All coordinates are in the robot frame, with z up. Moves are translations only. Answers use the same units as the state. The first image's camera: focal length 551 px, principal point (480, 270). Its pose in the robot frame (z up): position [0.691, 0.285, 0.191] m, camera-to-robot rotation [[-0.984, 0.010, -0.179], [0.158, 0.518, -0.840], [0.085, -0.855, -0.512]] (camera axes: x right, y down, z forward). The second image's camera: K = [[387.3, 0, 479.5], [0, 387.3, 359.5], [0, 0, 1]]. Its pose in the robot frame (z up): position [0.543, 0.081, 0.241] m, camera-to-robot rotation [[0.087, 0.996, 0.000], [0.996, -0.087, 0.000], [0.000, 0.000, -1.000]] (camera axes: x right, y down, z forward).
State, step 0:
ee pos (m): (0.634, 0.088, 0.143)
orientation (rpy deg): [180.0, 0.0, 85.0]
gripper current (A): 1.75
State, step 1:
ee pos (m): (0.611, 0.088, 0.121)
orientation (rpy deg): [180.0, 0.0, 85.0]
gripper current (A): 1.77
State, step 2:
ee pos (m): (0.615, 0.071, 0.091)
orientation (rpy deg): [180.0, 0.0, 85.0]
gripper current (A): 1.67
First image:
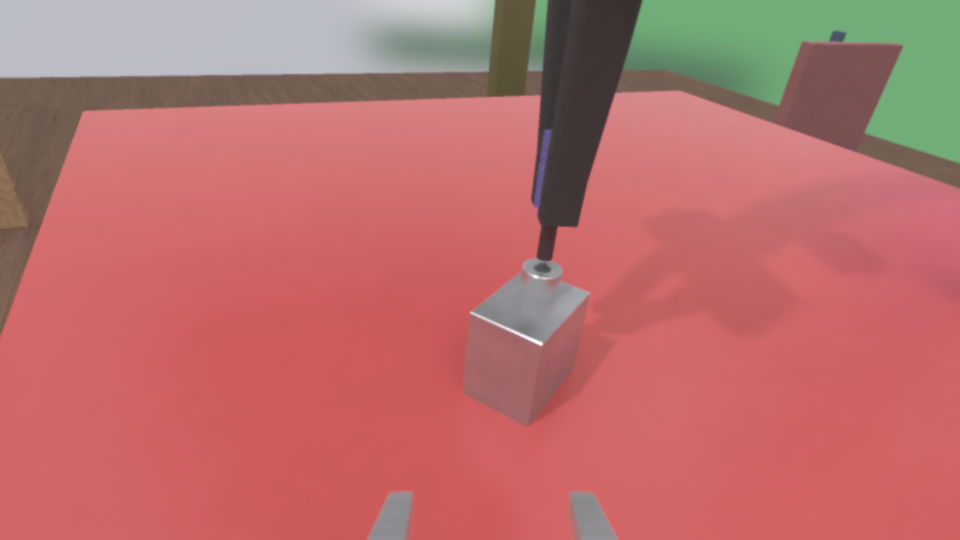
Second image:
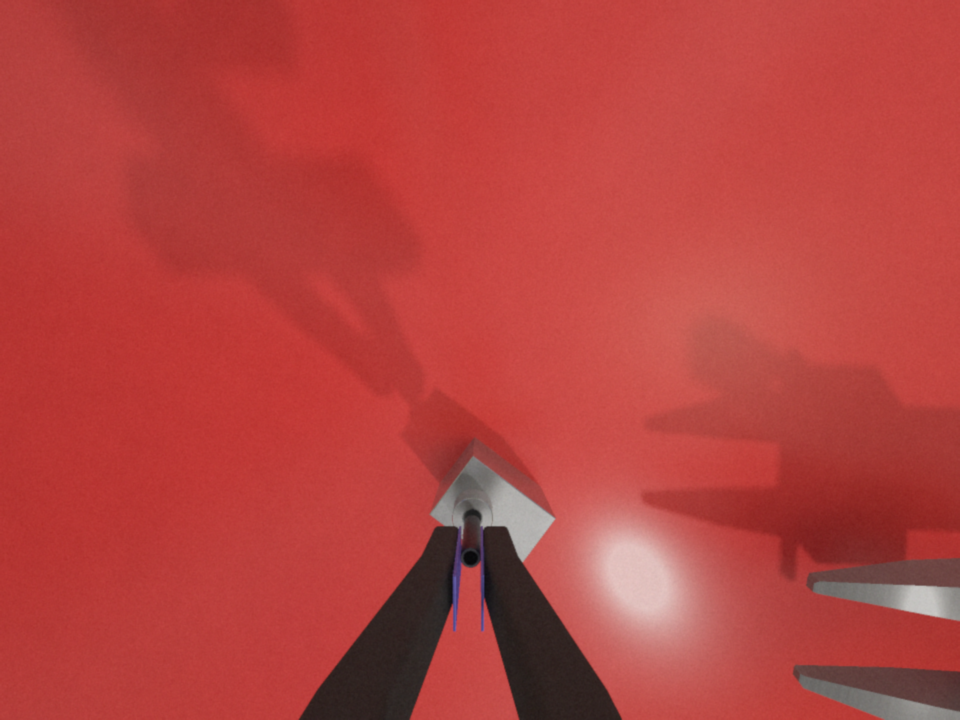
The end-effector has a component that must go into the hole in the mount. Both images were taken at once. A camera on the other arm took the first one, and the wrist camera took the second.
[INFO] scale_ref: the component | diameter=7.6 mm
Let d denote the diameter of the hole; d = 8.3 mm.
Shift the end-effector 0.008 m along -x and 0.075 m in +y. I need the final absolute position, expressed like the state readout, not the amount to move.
(0.607, 0.146, 0.091)
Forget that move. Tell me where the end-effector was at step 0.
(0.634, 0.088, 0.143)
